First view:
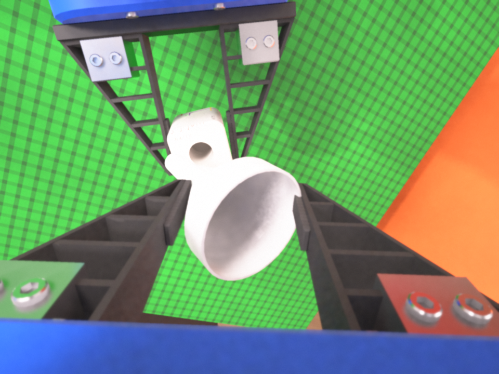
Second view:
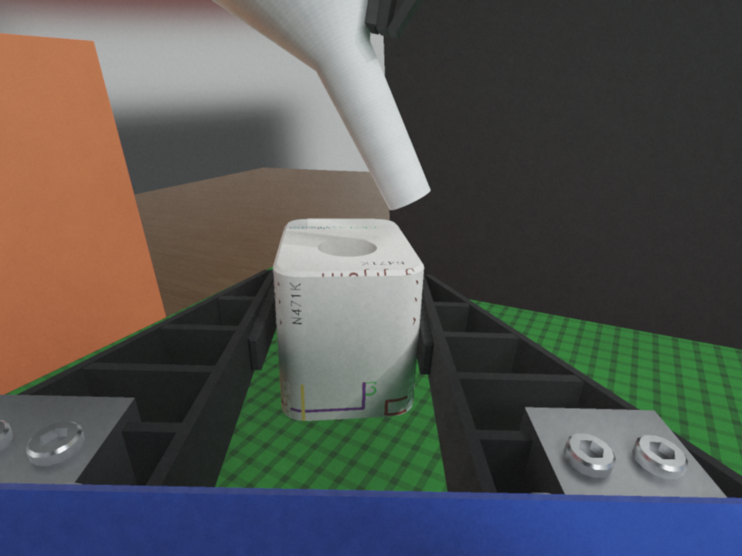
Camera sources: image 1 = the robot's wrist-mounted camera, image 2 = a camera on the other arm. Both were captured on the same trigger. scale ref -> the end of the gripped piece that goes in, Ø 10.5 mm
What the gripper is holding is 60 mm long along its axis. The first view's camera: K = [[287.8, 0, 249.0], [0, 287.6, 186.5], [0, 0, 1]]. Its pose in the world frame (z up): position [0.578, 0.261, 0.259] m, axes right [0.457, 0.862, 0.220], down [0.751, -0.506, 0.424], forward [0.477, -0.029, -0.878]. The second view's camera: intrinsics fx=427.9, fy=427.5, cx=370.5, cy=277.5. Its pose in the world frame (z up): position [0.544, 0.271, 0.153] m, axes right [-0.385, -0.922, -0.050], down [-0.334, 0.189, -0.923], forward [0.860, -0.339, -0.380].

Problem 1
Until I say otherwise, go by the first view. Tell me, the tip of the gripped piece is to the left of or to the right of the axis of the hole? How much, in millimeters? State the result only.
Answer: Left, 12 mm
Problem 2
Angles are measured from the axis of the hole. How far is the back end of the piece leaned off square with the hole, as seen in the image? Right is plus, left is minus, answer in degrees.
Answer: 28°
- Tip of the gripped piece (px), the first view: (174, 162)
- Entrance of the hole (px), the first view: (201, 153)
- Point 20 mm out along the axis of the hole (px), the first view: (201, 170)
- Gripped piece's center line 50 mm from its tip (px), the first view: (238, 212)
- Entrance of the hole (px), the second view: (347, 247)
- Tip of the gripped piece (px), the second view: (409, 199)
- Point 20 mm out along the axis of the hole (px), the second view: (348, 142)
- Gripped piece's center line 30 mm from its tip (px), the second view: (335, 40)
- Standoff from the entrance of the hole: 10 mm
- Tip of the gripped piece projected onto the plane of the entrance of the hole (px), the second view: (406, 250)
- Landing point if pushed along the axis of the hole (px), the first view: (176, 154)
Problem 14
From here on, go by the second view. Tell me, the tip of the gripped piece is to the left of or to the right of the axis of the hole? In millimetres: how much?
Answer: Right, 12 mm
